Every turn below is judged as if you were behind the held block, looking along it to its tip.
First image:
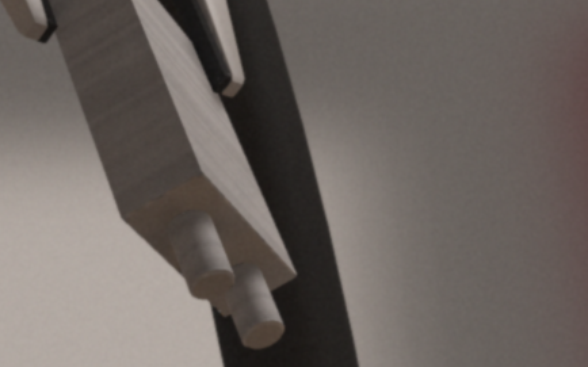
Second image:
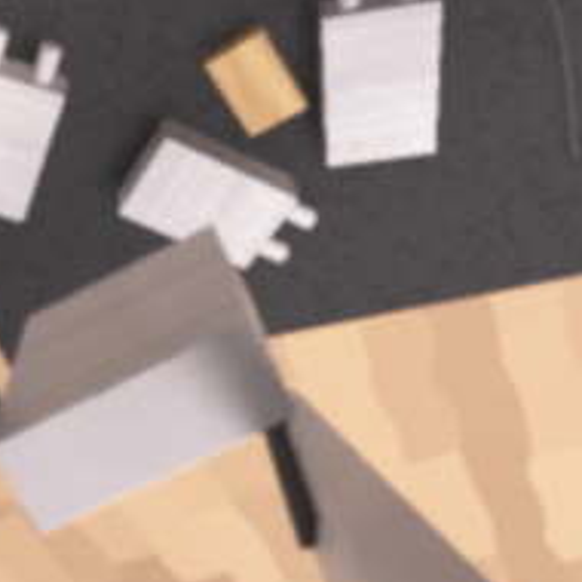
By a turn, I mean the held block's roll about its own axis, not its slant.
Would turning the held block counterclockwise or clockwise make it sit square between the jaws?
Clockwise
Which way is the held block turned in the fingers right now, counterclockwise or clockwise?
Counterclockwise
